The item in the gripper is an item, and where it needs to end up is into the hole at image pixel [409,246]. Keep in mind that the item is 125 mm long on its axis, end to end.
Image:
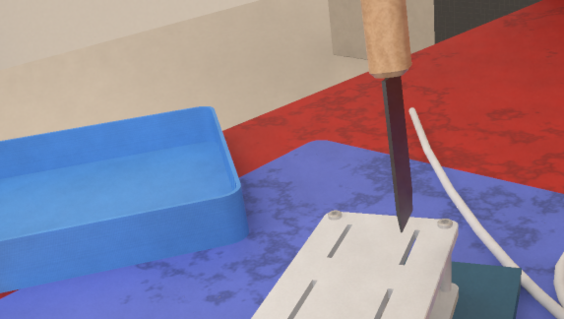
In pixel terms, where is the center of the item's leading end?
(406,221)
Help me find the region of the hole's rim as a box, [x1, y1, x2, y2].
[398, 229, 420, 265]
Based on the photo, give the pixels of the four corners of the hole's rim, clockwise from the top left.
(414,229), (420,230), (404,265), (398,264)
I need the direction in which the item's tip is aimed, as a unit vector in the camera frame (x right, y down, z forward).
[0.14, 0.93, 0.35]
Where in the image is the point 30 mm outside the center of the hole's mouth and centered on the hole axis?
(407,180)
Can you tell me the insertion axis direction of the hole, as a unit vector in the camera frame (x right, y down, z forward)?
[0.10, 0.87, 0.49]
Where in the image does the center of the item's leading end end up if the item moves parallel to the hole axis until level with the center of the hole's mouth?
(408,263)
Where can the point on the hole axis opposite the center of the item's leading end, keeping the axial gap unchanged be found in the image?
(408,205)
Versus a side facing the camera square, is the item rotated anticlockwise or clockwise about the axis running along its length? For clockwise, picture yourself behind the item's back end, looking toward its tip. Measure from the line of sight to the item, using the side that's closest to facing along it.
clockwise
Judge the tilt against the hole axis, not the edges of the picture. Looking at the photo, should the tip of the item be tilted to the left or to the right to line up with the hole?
To the left.
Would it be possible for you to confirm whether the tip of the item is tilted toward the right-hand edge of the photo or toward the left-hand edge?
It is tilted toward the right-hand edge.
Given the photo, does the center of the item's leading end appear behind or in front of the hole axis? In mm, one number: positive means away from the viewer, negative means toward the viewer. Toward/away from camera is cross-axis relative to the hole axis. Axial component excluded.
-12.5
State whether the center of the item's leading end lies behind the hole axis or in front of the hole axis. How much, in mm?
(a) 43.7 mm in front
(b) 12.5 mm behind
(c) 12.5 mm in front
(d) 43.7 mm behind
c
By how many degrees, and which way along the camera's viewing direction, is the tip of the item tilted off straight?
8° toward the camera
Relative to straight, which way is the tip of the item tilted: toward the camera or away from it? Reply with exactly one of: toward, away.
toward
